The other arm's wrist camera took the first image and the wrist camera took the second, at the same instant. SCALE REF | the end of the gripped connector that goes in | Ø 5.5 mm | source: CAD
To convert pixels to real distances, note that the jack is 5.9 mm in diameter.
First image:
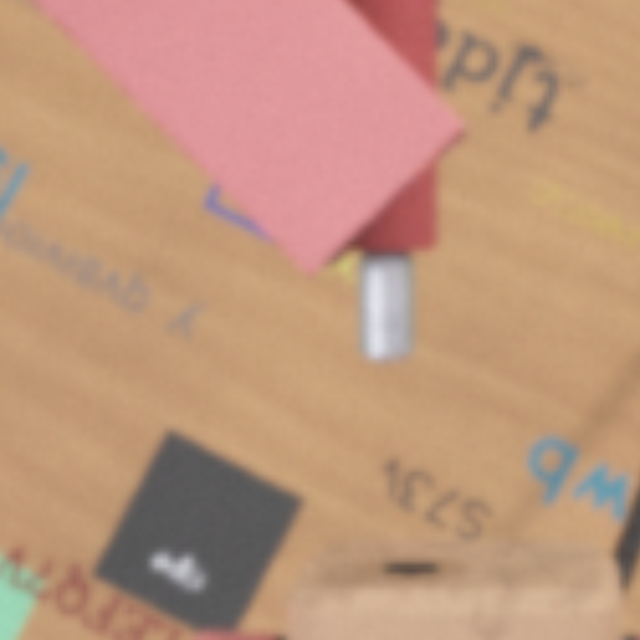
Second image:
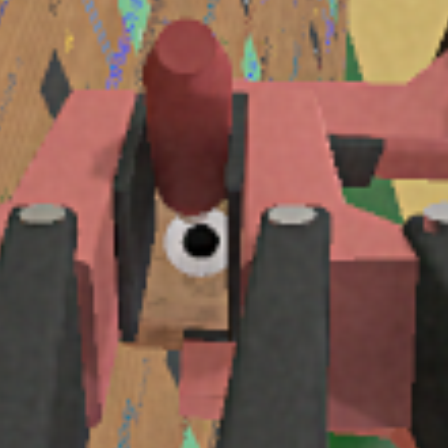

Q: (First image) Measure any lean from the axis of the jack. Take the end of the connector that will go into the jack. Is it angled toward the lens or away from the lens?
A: Away from the lens
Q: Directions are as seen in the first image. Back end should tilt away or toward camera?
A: away
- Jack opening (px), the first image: [410, 568]
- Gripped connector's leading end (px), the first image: [386, 359]
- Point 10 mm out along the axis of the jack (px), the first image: [409, 470]
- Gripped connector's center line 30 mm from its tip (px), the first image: [384, 53]
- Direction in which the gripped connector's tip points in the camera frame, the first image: [0.00, 0.98, 0.20]
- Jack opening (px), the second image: [201, 241]
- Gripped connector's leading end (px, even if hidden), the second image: [193, 207]
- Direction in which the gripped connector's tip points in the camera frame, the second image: [-0.04, 0.51, 0.86]
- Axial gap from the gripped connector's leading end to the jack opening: 21.1 mm
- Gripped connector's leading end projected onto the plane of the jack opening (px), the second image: [201, 254]
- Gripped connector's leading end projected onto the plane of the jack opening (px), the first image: [390, 569]
